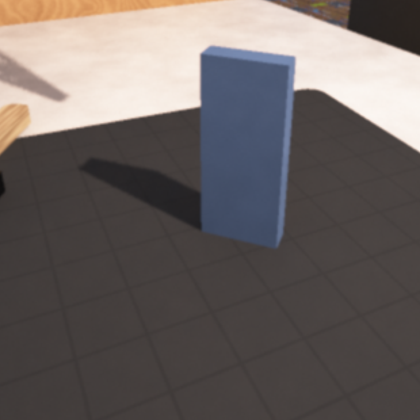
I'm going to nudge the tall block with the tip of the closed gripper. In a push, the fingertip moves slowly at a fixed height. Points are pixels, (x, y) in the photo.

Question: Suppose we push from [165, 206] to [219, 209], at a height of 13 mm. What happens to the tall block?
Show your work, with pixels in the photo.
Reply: In the photo, it goes mostly right.
The center of mass is at [244, 151]. Projected to the push's height, it's at [242, 211].
The push's line passes through the center of mass.
Pushing right, through the center of mass, slides it with almost no turn.
Answer: It slides along with almost no turn.
